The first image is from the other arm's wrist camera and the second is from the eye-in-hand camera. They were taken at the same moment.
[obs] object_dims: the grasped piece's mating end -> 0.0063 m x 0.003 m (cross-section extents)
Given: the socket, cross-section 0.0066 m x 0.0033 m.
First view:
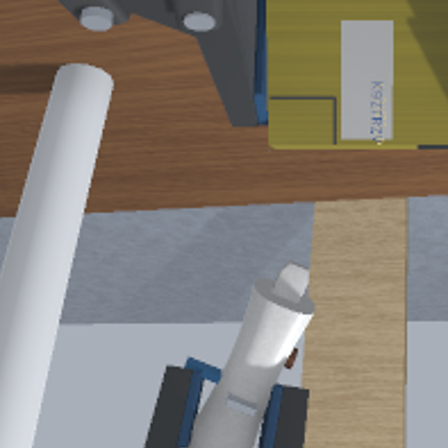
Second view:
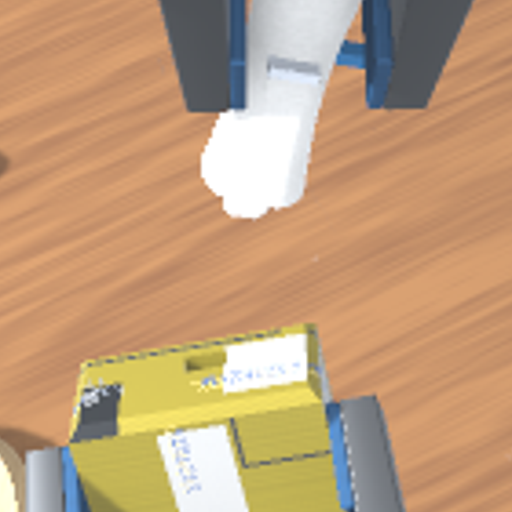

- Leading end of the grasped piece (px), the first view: (298, 265)
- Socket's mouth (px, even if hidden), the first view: (351, 135)
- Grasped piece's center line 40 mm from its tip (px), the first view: (225, 430)
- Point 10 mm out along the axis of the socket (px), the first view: (351, 180)
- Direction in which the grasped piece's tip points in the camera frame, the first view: [0.40, -0.92, -0.06]
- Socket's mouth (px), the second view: (205, 361)
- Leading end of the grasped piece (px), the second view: (242, 211)
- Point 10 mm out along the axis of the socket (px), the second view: (191, 309)
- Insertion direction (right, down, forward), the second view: [0.18, 0.89, 0.41]
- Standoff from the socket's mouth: 28.0 mm
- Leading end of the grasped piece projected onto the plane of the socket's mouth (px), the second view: (280, 365)
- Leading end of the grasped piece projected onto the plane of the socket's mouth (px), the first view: (297, 141)
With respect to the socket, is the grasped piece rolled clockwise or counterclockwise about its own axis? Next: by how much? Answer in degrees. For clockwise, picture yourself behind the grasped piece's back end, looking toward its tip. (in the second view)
Unclear from this view: probably between 28° clockwise and 4° counterclockwise. A closer look or another angle would help.
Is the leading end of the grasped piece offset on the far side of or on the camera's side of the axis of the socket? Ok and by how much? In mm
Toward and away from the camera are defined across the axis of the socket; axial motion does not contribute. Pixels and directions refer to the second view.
Camera's side, 5.6 mm
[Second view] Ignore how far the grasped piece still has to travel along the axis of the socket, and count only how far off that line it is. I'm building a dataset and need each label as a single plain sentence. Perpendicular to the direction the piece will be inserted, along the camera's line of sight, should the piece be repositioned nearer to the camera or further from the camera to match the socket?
It should be repositioned further from the camera.
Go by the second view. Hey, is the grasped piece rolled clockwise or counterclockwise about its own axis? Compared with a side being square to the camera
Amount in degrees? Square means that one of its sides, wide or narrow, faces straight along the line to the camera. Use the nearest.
Can't tell exactly from this view: probably between 4° counterclockwise and 36° counterclockwise. A closer look or another angle would help.
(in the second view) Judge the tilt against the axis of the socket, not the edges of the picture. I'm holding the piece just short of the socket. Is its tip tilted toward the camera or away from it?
Away from the camera.
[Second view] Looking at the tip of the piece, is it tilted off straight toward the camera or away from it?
Away
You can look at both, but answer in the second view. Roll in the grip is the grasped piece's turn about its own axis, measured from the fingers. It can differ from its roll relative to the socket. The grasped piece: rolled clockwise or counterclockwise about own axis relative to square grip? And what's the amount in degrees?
Unclear from this view: somewhere between 5° clockwise and 26° counterclockwise. A closer look or another angle would help.
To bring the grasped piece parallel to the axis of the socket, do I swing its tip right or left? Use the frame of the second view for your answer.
Right
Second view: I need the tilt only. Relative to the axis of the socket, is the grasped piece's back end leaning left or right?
Right
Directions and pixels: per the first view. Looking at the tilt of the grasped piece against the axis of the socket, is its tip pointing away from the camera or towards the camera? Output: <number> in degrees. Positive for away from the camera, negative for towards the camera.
8
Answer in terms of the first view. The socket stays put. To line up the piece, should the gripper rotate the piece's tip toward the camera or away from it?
Rotate the tip 8° toward the camera.
